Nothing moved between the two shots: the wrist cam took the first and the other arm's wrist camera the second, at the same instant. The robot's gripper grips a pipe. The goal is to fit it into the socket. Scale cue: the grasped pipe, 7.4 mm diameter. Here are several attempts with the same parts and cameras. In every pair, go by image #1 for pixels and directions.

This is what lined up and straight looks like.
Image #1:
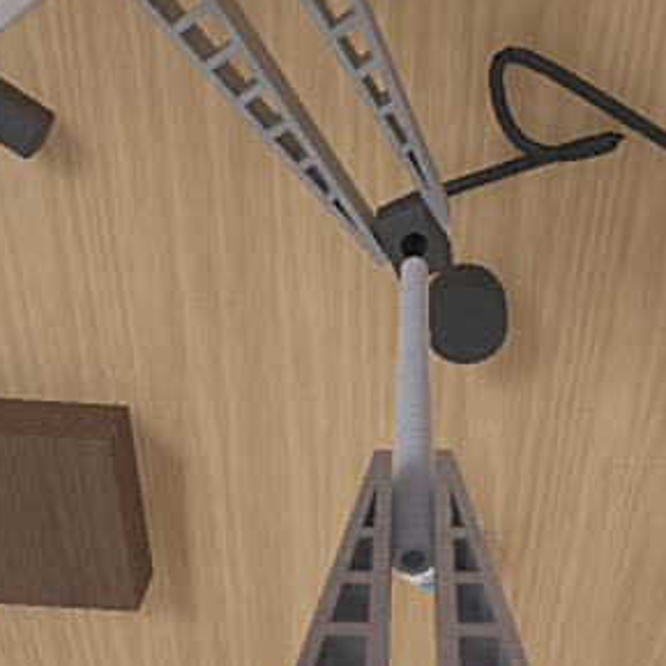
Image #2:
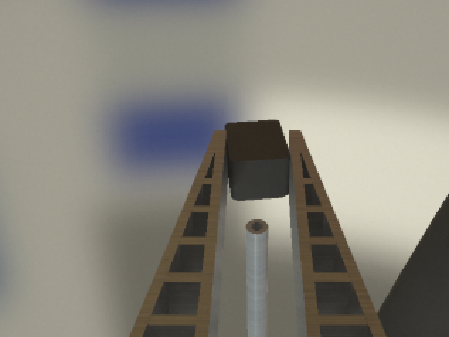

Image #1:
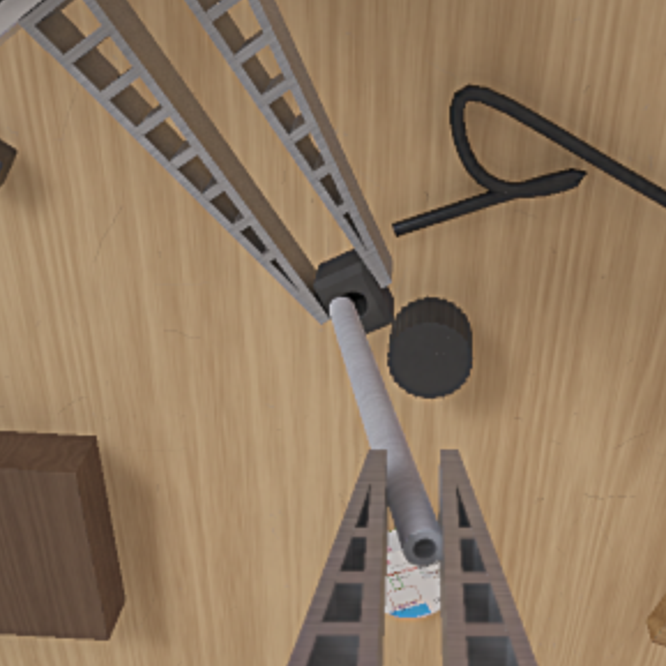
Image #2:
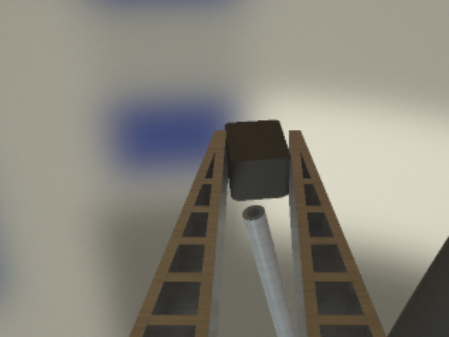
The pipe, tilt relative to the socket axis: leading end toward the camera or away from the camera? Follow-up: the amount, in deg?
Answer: Away, 7°

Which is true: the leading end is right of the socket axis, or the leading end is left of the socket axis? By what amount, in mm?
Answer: Left, 3 mm

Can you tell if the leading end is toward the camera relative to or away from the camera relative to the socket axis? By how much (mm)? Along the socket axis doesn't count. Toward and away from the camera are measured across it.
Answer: Toward, 2 mm
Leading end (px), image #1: (342, 309)
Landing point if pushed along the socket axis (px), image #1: (343, 297)
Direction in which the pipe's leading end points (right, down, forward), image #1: [-0.17, -0.49, 0.85]

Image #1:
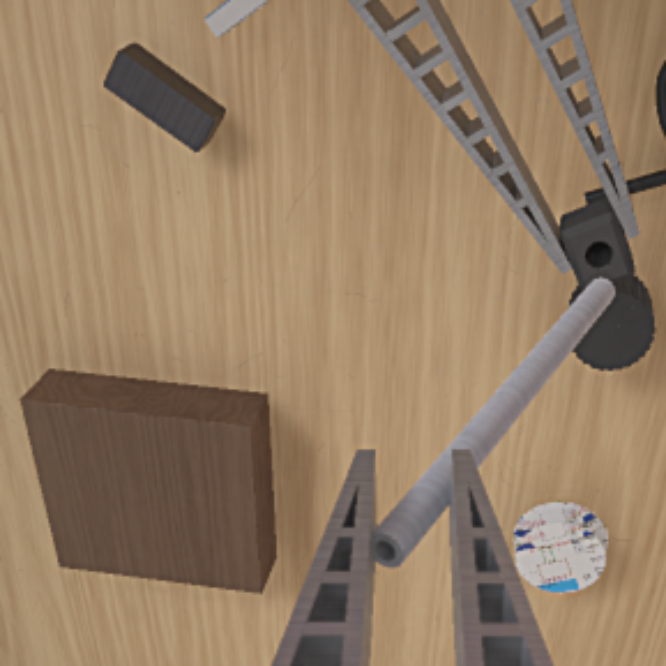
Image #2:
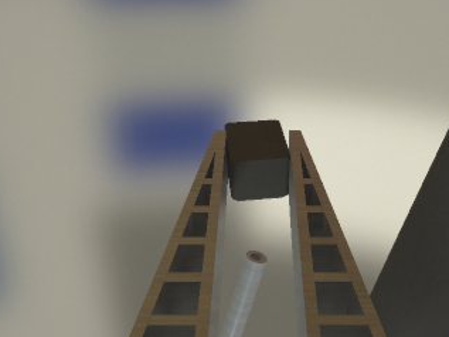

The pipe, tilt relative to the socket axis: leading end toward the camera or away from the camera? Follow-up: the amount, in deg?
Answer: Away, 6°

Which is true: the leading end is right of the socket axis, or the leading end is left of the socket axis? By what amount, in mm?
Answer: Left, 1 mm

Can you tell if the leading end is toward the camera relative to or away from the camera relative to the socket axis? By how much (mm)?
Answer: Toward, 2 mm
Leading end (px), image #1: (601, 291)
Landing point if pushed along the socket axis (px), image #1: (596, 250)
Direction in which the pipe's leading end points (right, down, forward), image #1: [0.44, -0.51, 0.74]

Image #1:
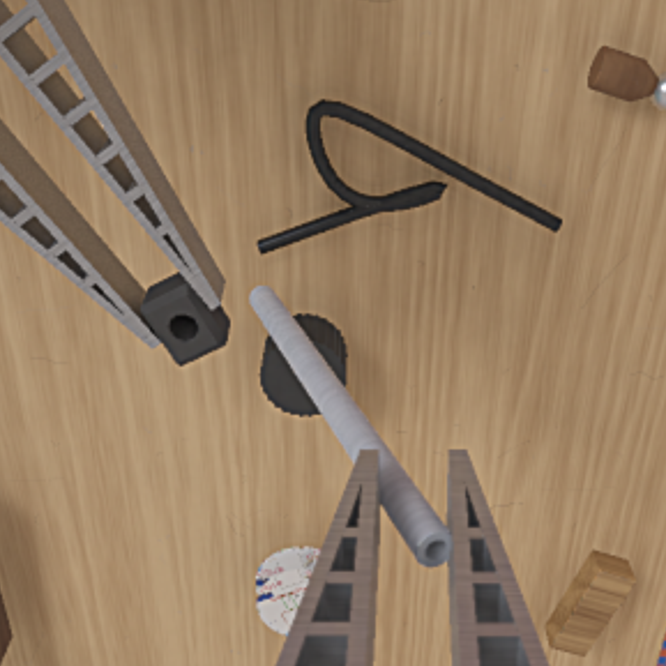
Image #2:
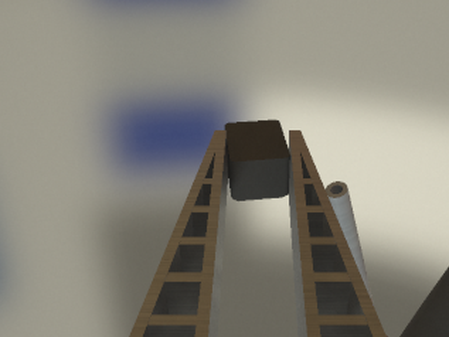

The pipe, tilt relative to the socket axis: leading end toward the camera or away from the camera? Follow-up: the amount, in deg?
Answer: Away, 7°

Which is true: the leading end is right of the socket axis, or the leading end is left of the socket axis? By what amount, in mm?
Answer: Right, 19 mm

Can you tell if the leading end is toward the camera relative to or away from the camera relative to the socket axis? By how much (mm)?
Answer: Toward, 17 mm
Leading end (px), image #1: (262, 298)
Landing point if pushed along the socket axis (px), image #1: (263, 290)
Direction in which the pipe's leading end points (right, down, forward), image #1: [-0.35, -0.51, 0.79]

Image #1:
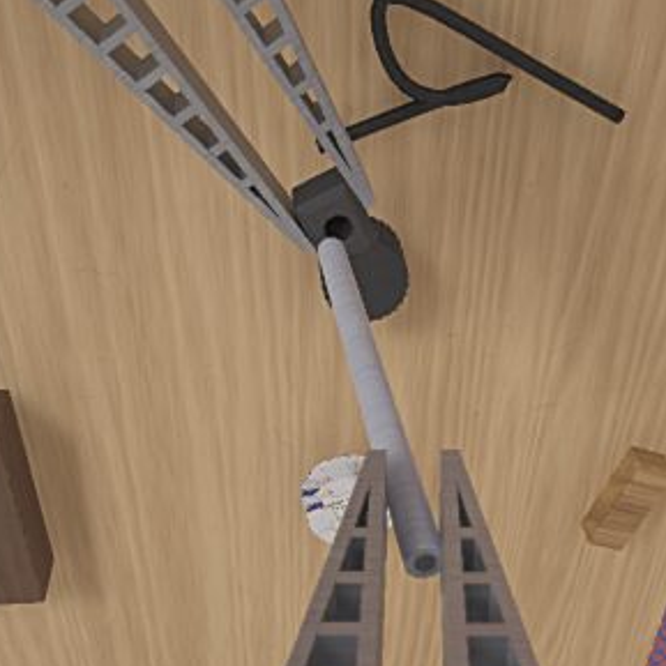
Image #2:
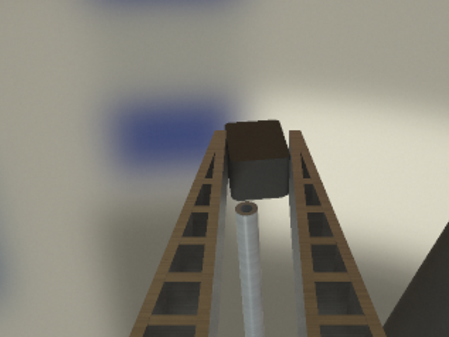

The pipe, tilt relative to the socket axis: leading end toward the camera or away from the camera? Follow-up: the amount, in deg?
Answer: Away, 1°

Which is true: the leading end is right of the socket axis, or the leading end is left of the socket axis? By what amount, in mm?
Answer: Left, 3 mm

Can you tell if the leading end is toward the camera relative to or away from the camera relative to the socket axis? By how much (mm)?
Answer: Away, 1 mm
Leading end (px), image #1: (331, 251)
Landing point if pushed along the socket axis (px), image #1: (327, 235)
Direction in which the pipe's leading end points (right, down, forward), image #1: [-0.19, -0.62, 0.76]
